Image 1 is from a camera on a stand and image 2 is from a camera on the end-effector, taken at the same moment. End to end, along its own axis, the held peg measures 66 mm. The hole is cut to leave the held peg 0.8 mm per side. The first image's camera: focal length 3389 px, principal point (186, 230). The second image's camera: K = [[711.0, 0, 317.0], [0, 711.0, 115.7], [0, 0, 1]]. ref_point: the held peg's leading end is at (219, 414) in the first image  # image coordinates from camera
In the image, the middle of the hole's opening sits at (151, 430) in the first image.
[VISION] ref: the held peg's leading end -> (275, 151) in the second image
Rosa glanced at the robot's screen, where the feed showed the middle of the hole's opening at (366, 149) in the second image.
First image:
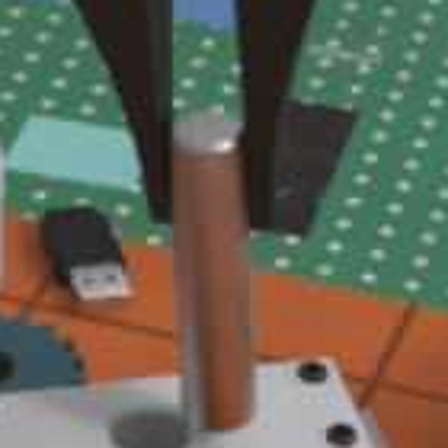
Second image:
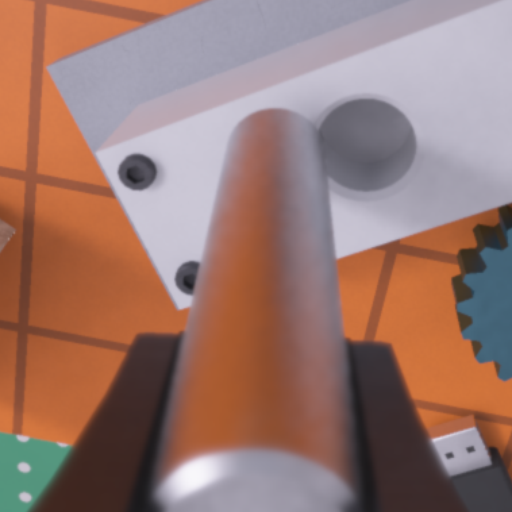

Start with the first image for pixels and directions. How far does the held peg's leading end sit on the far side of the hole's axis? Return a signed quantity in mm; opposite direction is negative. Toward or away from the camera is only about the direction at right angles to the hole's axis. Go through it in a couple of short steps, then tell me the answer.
The first image: tip at (219, 414), hole at (151, 430)
The second image: tip at (275, 151), hole at (366, 149)
Let g be the gap along the axis, d the offset away from the first image's camera, and s the offset to the right in the first image
s ≈ 13.6 mm
In the first image it looks 3.7 mm out along the axis: 0.8 g + 0.6 d - 0.01 s = 3.7
In the second image it looks 0.0 mm out along the axis: 0.38 g + 0.92 d + 0.06 s = 0.0
Solving: g = 7.9 mm, d = -4.2 mm
So: -4.2
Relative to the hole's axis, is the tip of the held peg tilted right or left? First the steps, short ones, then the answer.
Tip at (219, 414)
50 mm back along its center line: (209, 200)
If it were straight, that would be at (231, 204)
The difference has a component of 21.3 px left
At about 5.22 px/mm, that's 21.3 / 5.22 = 4.1 mm
Its tail end leans asin(4.1 / 50) = 5° that way, so its tip points right
So: Right
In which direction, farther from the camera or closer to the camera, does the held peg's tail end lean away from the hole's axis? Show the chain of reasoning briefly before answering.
If it were straight, the held peg would be seen about 54° from end-on
It's seen about 55° from end-on
Its tail end leans 55 - 54 = 1° farther from the camera, so its tip points closer to the camera
So: Farther
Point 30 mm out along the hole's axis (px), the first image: (156, 307)
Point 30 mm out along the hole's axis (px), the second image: (368, 240)
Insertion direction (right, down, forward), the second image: [0.05, -0.34, 0.94]
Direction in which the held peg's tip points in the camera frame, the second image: [-0.03, -0.36, 0.93]
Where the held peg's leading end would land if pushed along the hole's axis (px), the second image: (280, 133)
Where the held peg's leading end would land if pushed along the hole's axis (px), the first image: (218, 445)
